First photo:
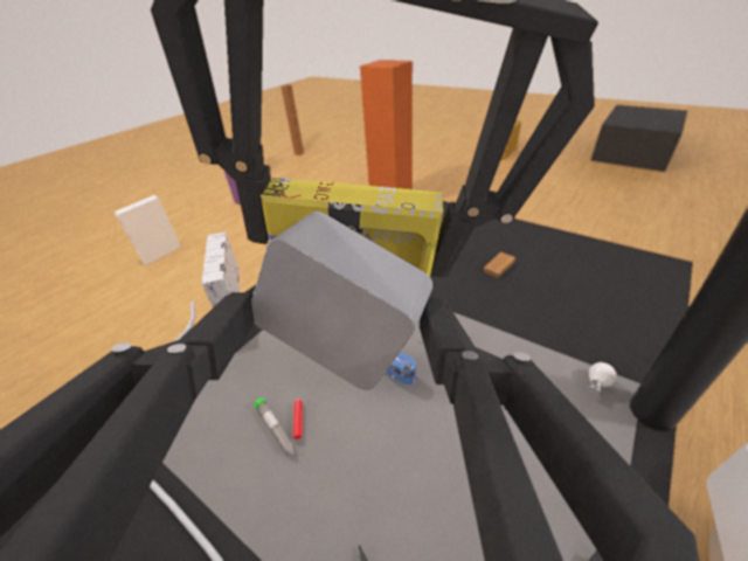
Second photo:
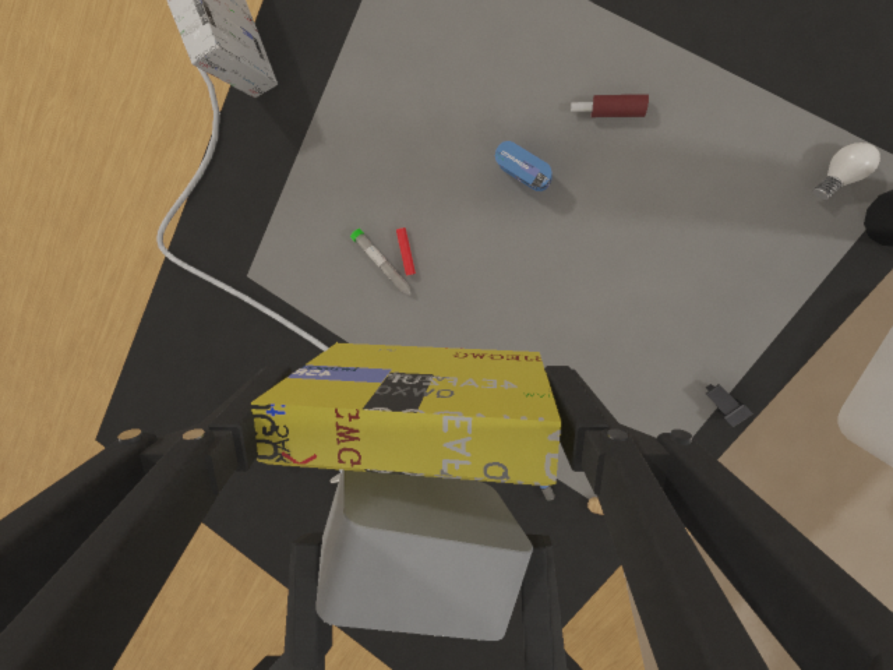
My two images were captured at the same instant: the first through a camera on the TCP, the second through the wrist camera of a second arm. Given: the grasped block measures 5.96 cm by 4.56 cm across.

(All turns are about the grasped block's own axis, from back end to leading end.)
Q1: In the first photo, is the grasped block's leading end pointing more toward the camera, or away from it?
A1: Away

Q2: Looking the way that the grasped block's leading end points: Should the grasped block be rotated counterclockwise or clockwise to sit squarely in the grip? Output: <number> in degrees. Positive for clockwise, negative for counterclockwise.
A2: -22
